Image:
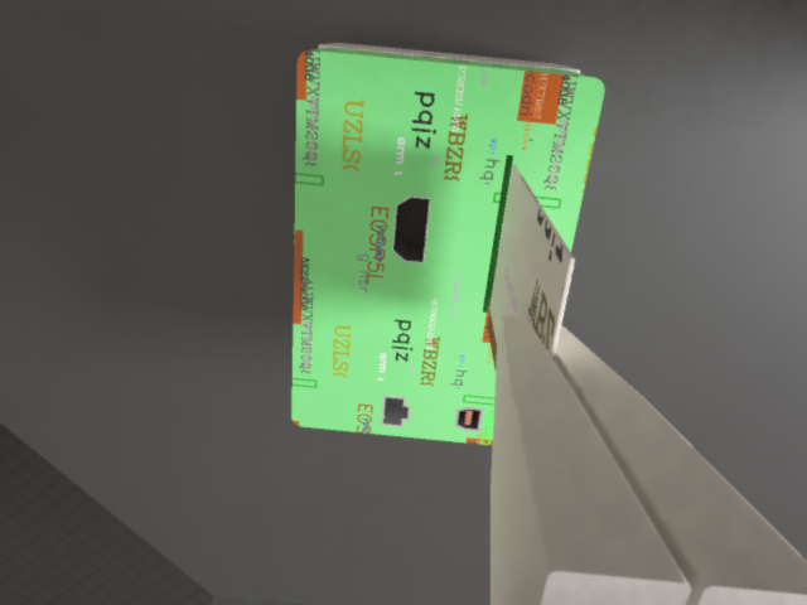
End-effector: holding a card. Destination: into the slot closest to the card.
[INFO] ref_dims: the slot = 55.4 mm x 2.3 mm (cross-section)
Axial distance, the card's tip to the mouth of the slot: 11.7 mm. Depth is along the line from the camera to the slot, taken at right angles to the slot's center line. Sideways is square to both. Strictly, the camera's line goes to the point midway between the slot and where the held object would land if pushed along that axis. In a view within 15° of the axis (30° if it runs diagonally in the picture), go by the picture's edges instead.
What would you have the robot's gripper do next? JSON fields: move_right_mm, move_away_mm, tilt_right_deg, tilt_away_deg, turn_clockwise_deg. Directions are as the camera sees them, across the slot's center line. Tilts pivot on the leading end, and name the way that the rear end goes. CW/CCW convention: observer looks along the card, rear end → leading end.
{"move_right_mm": 0.1, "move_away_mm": 0.1, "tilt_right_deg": 0, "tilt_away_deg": 1, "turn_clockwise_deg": 0}
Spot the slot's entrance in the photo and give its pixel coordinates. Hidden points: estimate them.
[497, 238]
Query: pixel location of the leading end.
[500, 249]
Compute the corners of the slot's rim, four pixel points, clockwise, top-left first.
[506, 155], [513, 156], [488, 312], [482, 311]
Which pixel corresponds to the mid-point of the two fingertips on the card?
[526, 330]
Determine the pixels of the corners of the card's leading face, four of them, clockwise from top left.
[511, 168], [514, 169], [490, 321], [487, 321]
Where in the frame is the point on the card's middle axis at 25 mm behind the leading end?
[509, 277]
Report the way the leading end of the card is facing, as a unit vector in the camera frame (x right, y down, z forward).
[0.05, -0.40, 0.92]
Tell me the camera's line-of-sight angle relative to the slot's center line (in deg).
19
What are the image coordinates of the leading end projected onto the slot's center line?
[500, 249]
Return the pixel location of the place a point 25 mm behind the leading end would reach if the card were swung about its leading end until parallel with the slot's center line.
[509, 278]
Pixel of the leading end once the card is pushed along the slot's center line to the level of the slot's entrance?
[496, 238]
